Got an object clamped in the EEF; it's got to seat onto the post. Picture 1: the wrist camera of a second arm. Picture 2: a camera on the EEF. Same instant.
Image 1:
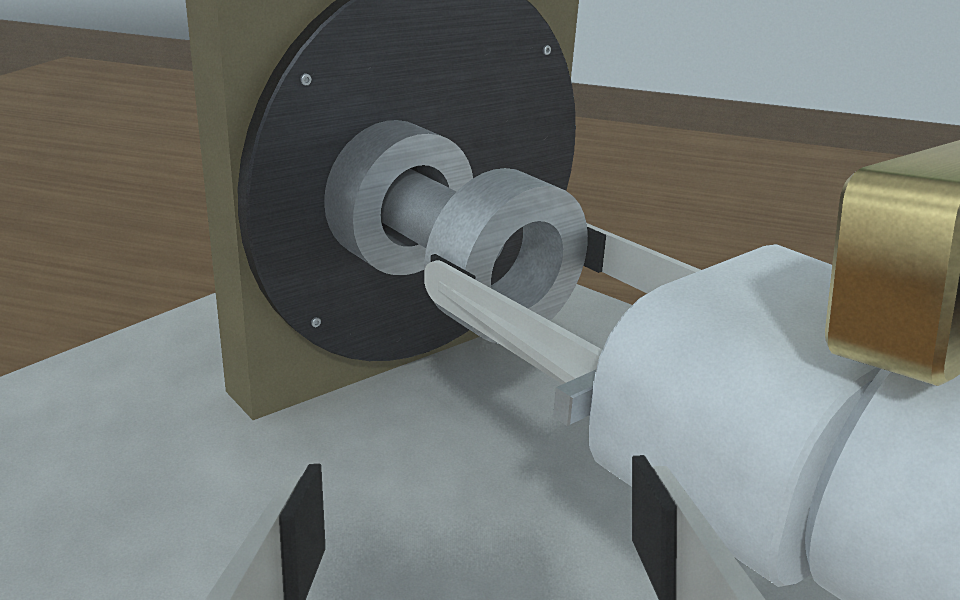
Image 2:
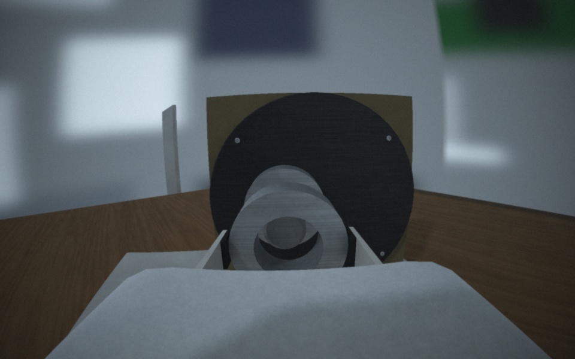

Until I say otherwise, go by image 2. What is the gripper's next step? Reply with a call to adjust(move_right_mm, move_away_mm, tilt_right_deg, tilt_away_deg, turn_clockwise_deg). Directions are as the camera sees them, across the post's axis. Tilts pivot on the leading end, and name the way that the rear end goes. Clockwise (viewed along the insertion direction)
adjust(-1.9, -1.3, 0, 0, 0)
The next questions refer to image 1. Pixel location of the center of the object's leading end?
(488, 246)
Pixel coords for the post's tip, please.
(484, 243)
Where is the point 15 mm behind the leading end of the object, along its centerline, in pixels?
(516, 261)
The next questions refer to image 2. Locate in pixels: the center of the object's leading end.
(288, 233)
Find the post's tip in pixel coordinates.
(284, 230)
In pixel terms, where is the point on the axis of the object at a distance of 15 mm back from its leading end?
(288, 244)
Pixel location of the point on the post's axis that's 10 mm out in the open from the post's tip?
(284, 238)
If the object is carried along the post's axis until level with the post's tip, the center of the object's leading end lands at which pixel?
(288, 233)
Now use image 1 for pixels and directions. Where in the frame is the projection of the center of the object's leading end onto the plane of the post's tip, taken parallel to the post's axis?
(488, 245)
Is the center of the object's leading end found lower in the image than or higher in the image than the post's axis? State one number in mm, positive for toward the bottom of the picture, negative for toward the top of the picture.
+0.1
